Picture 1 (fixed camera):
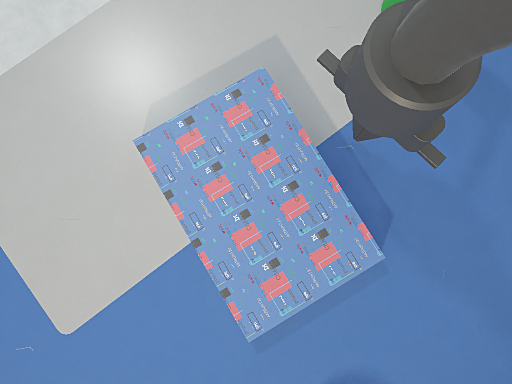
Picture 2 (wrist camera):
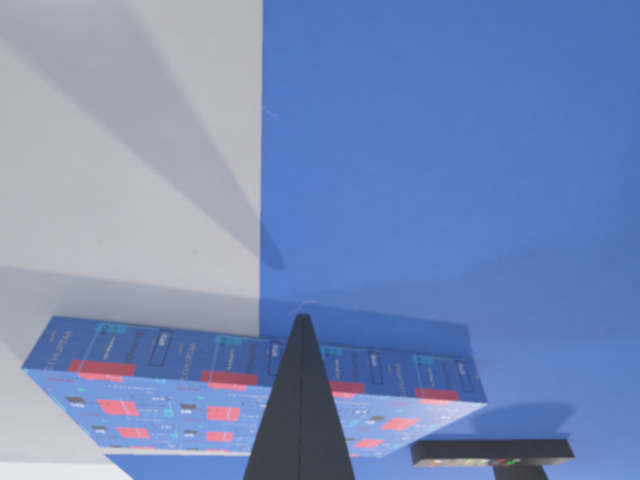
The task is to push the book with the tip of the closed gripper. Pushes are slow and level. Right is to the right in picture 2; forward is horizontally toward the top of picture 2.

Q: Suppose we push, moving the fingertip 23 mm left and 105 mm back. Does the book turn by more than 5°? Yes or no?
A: No
